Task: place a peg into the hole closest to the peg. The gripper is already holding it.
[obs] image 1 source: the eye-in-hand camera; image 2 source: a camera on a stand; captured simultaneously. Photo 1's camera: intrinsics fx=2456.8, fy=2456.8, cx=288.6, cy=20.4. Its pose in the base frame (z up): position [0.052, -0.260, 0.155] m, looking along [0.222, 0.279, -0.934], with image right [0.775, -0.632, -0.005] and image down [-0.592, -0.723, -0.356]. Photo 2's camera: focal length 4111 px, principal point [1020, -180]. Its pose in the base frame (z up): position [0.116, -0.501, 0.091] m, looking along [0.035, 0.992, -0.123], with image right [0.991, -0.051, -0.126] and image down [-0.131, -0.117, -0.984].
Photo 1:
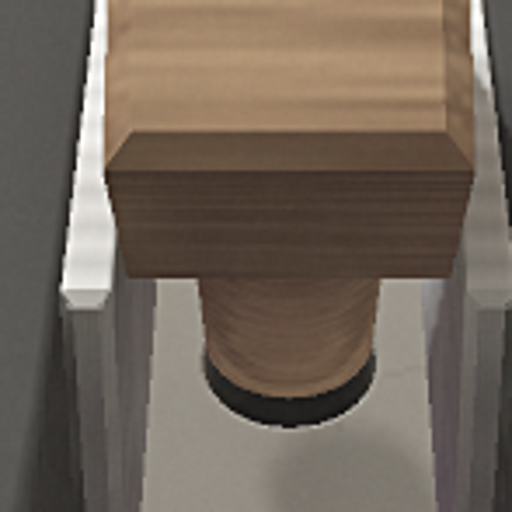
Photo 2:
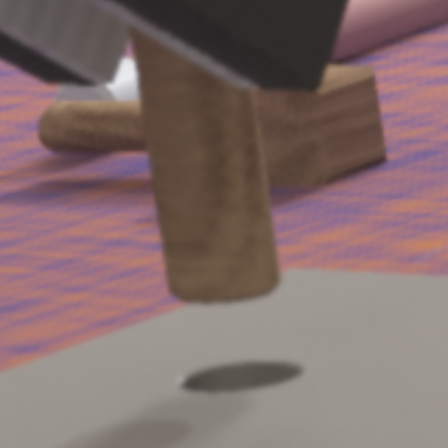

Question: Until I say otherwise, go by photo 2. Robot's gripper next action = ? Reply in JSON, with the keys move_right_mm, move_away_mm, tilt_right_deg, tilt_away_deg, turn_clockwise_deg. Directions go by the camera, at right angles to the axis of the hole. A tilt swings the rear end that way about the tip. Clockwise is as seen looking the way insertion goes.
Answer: {"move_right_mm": 0.1, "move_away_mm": 0.1, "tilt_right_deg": 0, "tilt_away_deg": 0, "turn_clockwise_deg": 0}
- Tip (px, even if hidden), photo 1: [289, 338]
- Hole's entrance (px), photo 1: [289, 362]
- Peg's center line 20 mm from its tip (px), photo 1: [289, 227]
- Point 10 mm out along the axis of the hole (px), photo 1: [288, 315]
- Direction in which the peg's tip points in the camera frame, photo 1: [0.00, 0.36, 0.93]
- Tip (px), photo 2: [226, 293]
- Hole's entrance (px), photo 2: [240, 376]
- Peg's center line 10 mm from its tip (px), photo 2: [203, 143]
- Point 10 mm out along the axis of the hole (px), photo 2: [217, 227]
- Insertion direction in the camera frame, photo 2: [0.13, 0.98, 0.12]
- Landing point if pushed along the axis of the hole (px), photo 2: [239, 376]
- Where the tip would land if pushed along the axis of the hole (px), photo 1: [289, 364]
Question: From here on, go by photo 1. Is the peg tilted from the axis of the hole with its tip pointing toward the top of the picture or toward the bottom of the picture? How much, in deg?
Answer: 0.1 degrees down
